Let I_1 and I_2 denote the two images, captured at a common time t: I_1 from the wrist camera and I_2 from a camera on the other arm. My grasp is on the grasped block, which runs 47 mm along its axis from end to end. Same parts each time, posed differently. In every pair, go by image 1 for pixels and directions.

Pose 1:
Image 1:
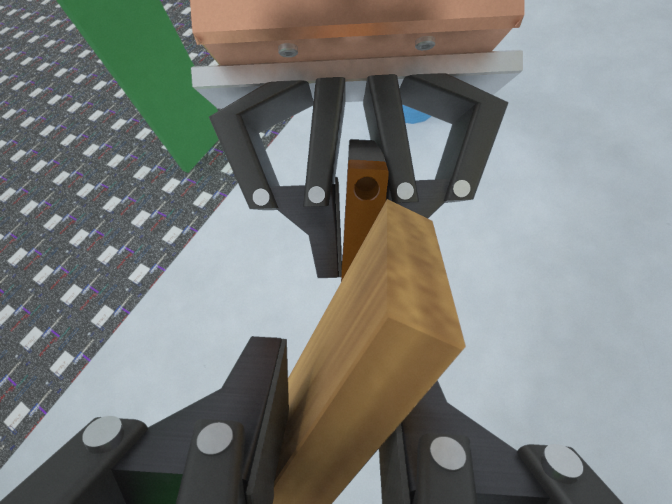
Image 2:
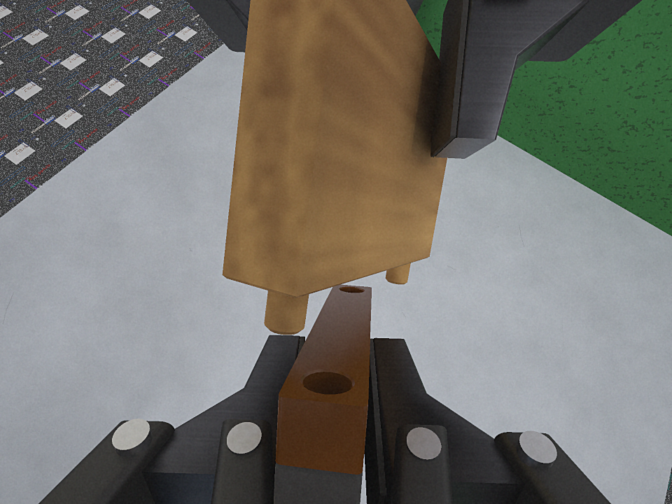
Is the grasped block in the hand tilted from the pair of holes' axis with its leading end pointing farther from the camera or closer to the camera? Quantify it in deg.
Farther, 1 deg

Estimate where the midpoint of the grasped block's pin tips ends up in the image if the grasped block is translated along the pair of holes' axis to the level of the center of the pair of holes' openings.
(351, 290)

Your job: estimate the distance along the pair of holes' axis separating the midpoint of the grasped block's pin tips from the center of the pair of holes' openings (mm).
2.6 mm

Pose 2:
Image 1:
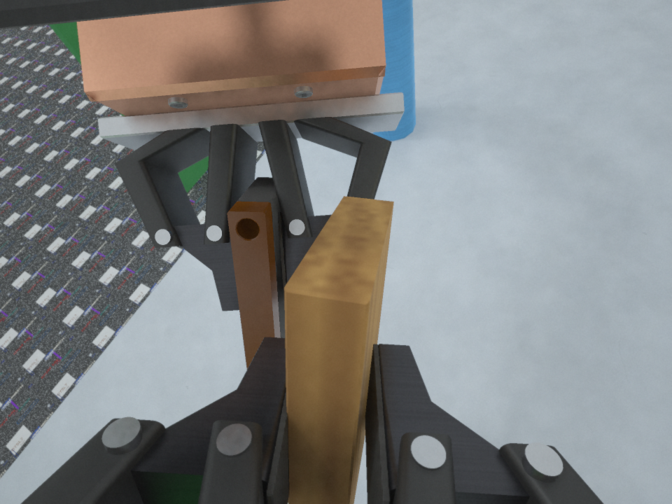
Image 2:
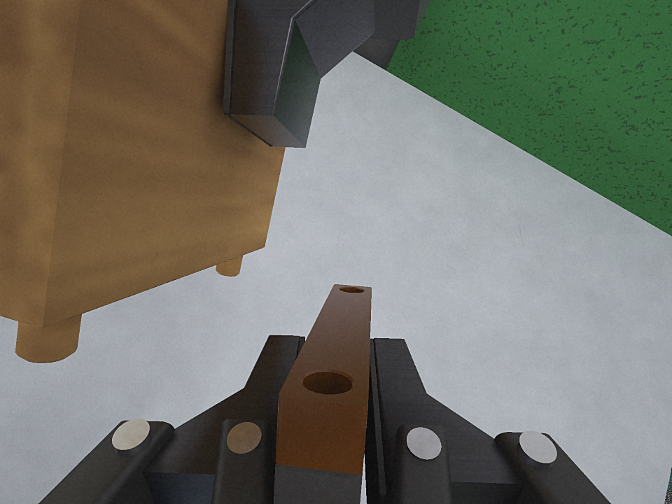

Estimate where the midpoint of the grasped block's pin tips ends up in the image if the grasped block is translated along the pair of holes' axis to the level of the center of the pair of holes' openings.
(362, 295)

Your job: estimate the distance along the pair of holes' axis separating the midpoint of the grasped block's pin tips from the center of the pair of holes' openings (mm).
2.2 mm

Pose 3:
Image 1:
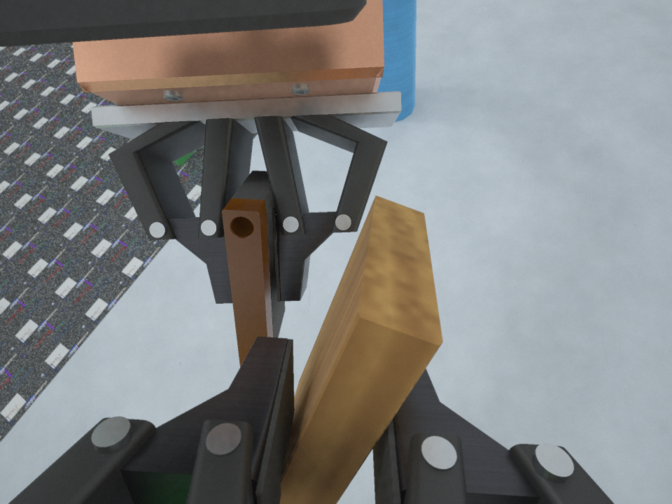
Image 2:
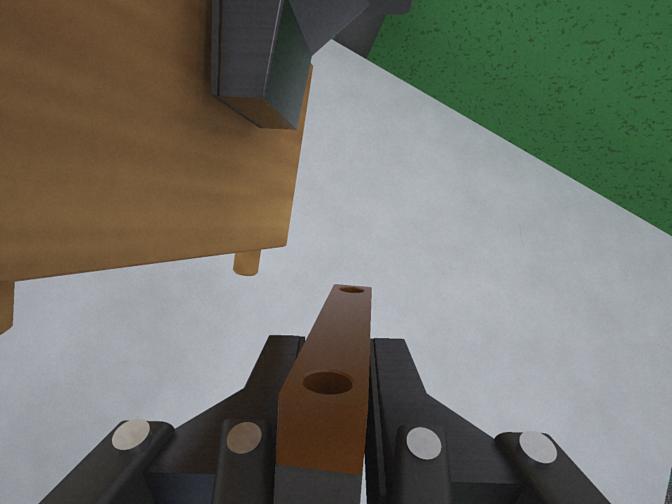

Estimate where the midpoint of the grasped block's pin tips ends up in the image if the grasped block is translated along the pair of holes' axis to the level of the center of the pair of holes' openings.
(354, 285)

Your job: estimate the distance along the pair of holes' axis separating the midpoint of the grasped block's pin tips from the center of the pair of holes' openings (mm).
4.2 mm
